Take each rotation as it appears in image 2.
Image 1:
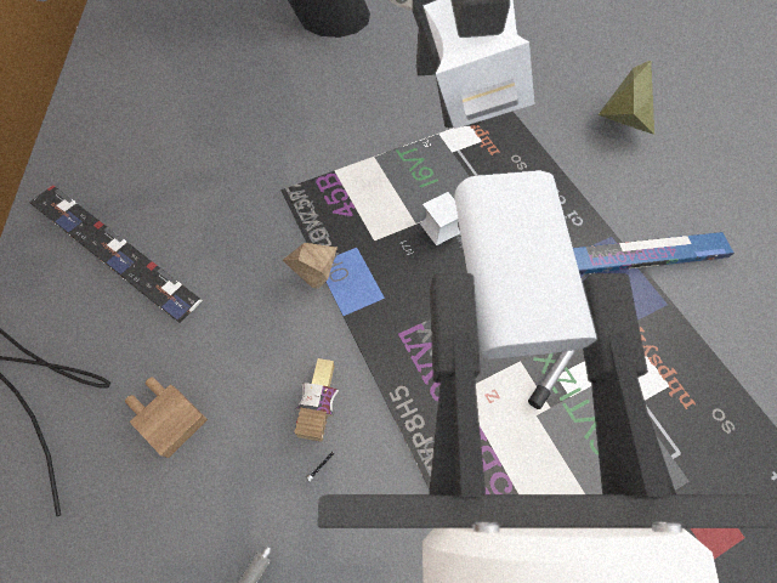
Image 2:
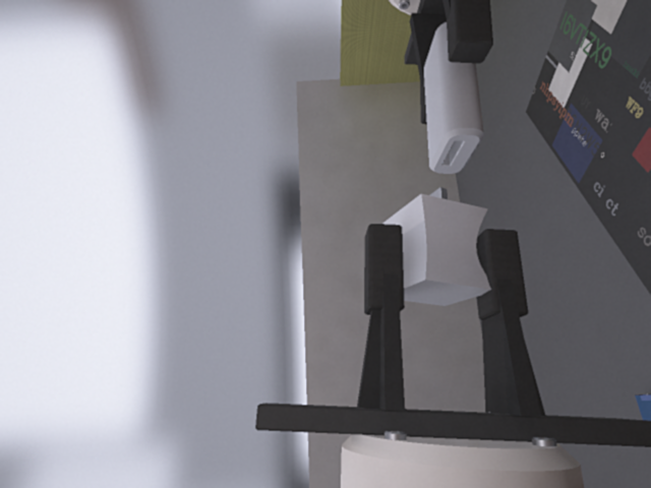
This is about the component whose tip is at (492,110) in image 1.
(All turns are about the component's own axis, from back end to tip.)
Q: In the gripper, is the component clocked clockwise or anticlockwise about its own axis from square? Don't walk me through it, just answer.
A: Clockwise
